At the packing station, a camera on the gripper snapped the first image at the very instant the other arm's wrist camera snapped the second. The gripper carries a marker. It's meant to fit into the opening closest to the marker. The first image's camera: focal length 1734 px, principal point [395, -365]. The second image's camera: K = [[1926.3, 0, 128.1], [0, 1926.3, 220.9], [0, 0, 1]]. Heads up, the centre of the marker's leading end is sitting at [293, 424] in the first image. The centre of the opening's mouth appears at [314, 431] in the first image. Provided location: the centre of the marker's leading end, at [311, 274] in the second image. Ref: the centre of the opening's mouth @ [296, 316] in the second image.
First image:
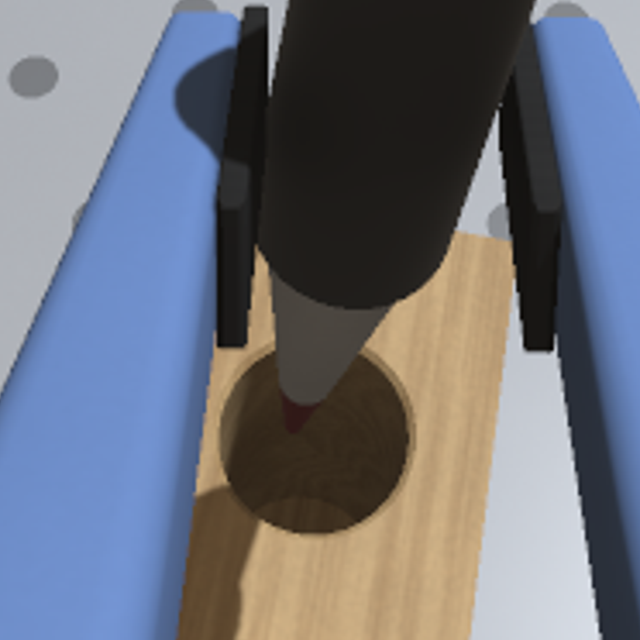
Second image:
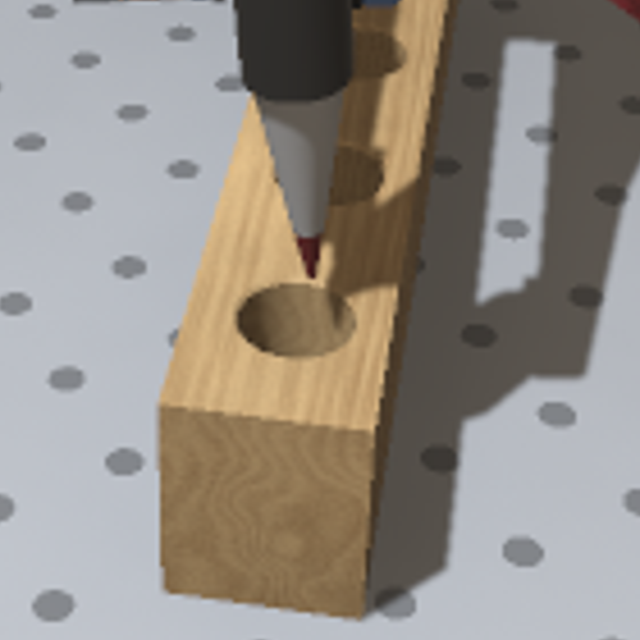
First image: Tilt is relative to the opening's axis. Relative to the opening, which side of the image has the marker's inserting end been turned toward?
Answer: Left
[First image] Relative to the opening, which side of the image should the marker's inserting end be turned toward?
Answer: Right
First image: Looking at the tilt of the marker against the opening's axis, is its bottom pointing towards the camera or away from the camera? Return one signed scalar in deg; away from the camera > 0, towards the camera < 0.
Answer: -1
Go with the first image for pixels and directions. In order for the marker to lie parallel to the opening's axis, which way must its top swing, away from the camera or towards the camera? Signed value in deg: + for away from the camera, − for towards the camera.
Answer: -1
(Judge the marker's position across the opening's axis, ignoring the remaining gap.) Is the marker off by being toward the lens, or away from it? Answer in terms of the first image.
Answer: Toward the lens, 2 mm.
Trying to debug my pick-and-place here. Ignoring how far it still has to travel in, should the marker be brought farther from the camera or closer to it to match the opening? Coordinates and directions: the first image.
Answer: Farther
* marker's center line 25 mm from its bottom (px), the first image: [328, 295]
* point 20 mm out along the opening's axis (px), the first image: [324, 338]
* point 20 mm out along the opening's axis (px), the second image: [299, 217]
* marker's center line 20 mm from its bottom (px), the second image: [304, 174]
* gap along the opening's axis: 7 mm
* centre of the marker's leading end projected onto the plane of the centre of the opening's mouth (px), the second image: [310, 307]
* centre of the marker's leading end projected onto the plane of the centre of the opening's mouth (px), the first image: [290, 454]
